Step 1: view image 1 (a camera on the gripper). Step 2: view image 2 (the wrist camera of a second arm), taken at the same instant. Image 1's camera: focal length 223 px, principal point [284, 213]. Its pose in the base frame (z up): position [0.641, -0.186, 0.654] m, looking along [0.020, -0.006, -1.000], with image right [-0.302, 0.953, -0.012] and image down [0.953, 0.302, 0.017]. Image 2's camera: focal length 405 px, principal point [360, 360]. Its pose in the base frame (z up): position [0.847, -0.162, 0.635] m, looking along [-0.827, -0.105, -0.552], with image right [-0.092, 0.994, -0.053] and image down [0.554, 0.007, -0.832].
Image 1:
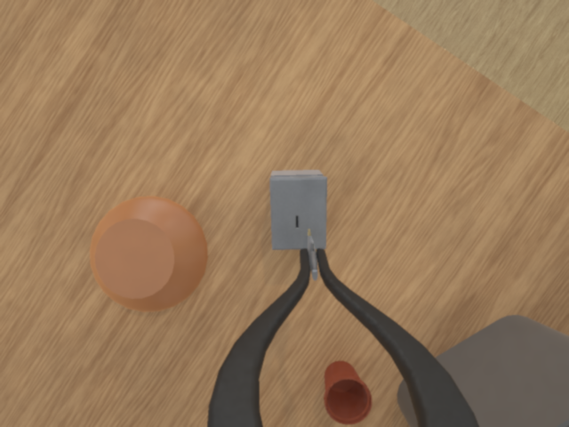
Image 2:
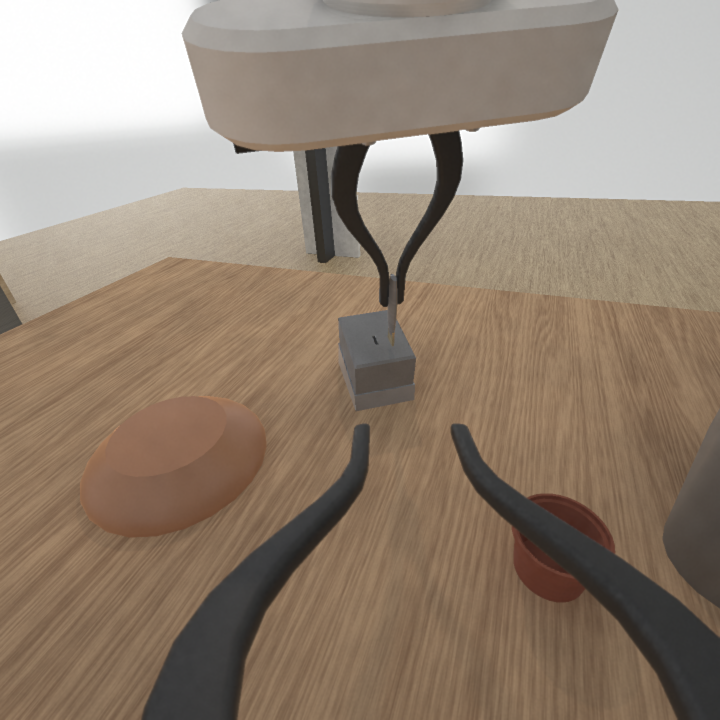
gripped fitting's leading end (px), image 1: [309, 234]
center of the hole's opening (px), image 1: [297, 221]
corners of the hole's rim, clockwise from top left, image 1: [296, 215], [298, 215], [298, 227], [296, 227]
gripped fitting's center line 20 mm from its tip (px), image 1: [311, 248]
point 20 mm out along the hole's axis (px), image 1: [299, 230]
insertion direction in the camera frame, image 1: [0.01, -0.20, 0.98]
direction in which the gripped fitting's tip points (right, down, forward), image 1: [0.05, -0.29, 0.96]
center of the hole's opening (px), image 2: [375, 340]
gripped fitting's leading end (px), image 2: [390, 341]
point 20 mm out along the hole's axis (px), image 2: [376, 312]
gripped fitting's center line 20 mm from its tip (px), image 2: [391, 315]
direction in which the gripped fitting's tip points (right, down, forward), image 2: [0.03, 0.65, 0.76]
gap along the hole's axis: 3 mm
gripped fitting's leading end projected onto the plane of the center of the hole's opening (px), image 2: [390, 346]
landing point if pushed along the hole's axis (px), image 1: [308, 232]

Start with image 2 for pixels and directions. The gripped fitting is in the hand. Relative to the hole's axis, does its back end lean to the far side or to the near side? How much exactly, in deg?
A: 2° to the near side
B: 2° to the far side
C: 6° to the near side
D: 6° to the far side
C

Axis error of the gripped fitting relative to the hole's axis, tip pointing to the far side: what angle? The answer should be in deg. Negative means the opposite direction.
6

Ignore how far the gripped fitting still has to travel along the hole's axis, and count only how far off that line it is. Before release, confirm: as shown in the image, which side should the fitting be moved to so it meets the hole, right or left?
Left

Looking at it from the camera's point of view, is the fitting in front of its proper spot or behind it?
front
